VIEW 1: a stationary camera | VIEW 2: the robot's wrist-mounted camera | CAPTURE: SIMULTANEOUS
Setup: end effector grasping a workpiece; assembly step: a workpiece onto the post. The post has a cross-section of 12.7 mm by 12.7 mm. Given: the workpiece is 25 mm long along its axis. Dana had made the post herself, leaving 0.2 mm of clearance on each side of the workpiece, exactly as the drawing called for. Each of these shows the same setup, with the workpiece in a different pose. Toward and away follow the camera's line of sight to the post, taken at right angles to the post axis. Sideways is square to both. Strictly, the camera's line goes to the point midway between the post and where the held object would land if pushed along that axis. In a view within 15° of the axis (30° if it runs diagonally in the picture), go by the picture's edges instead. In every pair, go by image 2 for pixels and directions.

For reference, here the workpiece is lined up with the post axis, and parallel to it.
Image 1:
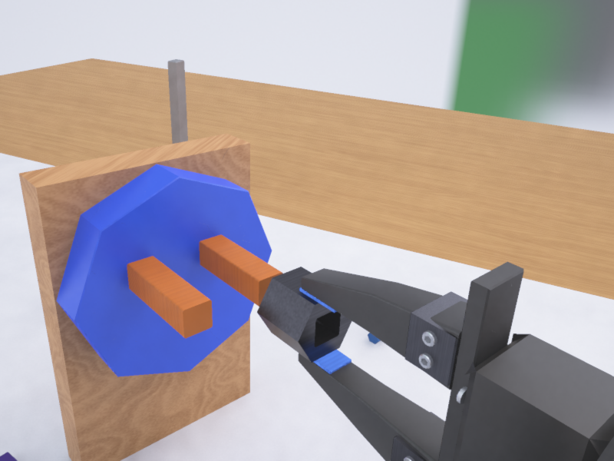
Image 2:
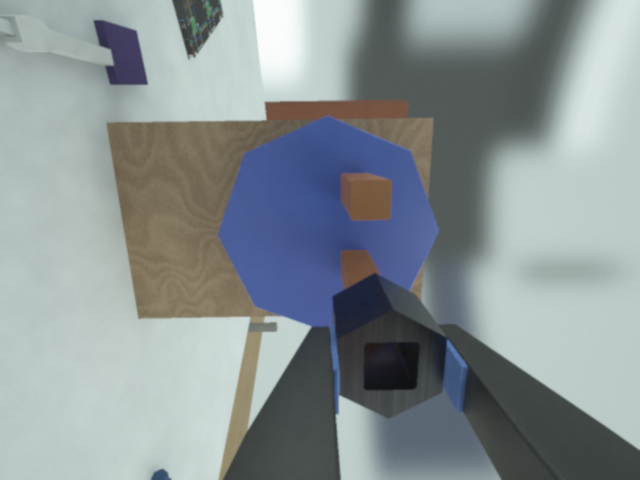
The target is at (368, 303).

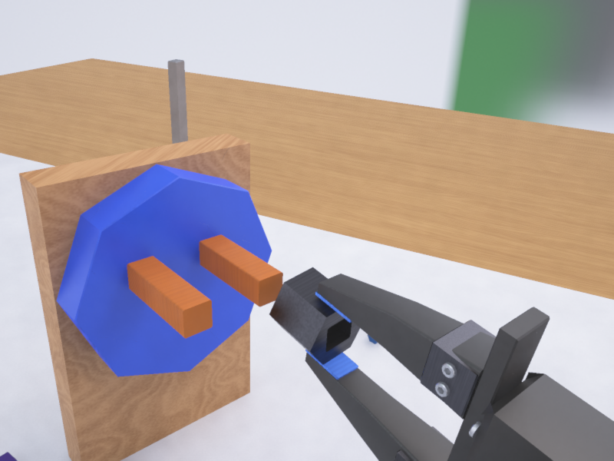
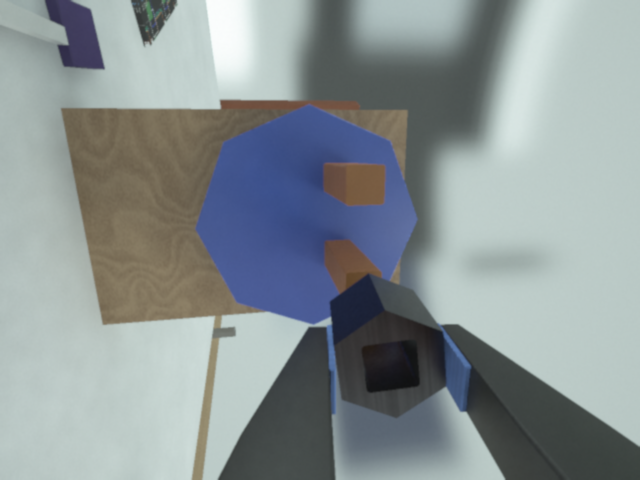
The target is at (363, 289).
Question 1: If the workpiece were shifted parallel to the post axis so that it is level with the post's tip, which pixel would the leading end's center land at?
(363, 301)
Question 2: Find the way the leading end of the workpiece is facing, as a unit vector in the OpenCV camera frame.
[-0.01, -0.24, 0.97]

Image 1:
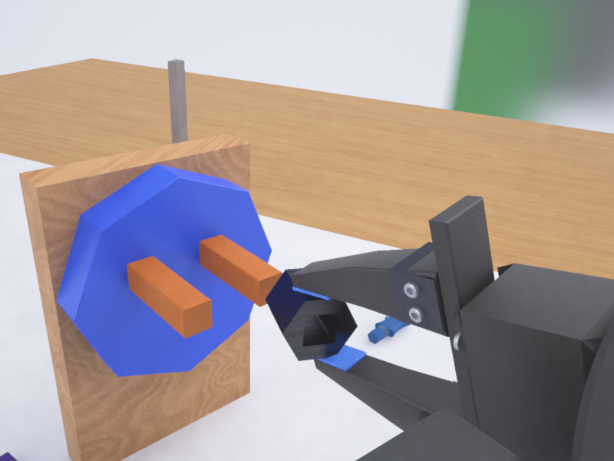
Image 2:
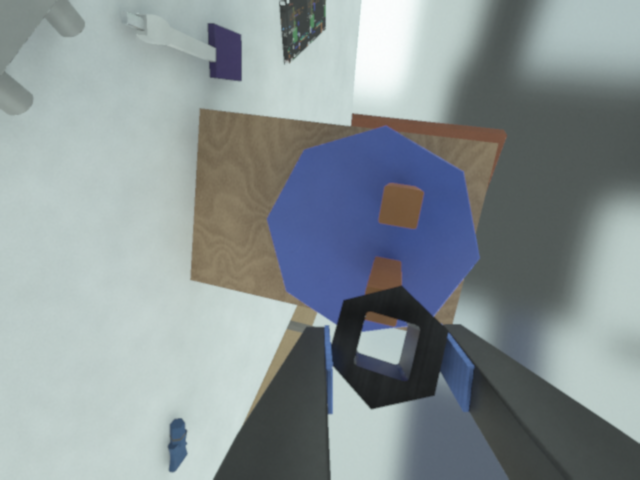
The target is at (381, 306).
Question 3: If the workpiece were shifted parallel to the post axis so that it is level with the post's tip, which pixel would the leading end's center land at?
(384, 319)
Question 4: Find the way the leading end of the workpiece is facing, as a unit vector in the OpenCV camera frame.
[0.14, 0.21, 0.97]

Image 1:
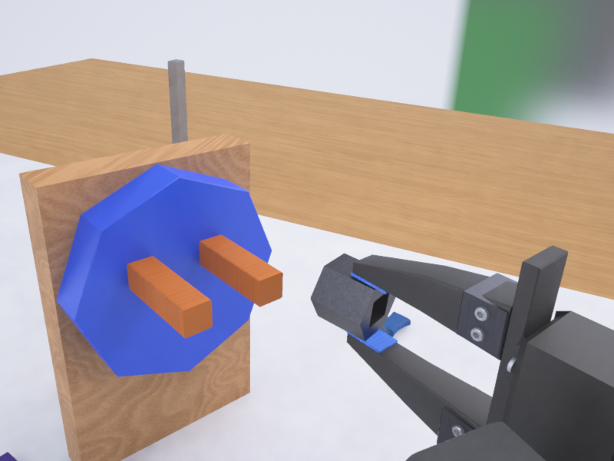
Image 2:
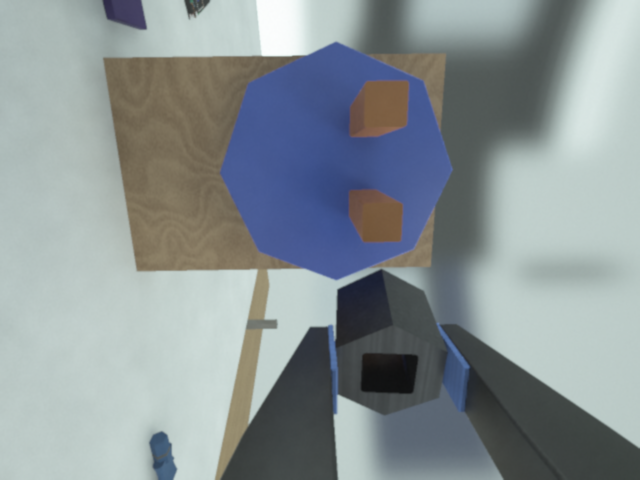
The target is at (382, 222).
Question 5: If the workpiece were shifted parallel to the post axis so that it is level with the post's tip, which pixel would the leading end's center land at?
(373, 297)
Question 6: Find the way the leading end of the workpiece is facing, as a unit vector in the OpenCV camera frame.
[0.07, -0.43, 0.90]
